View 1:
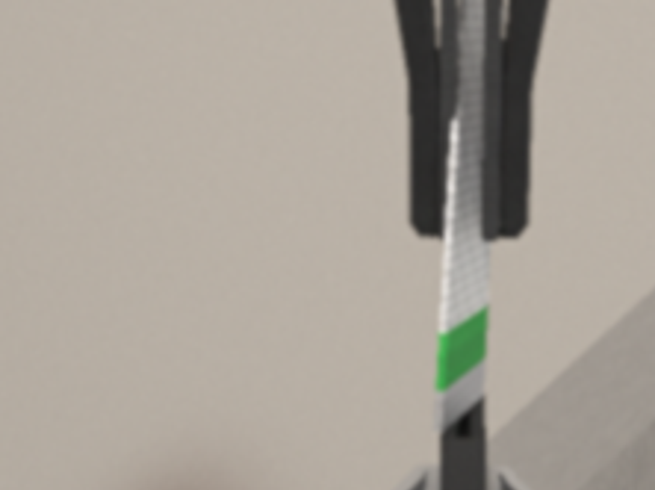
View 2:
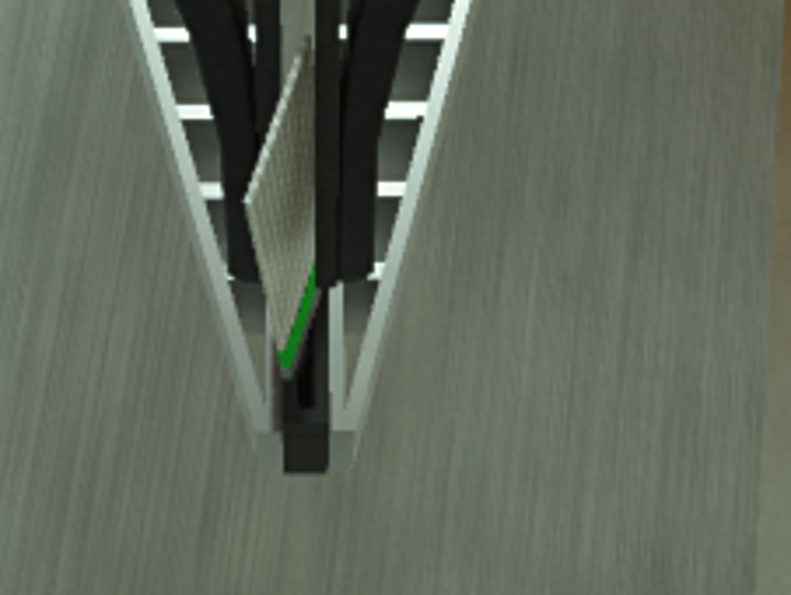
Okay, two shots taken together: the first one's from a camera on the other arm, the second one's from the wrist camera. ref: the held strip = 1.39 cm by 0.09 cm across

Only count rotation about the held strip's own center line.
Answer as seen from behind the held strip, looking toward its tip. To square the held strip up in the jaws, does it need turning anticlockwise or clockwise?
anticlockwise
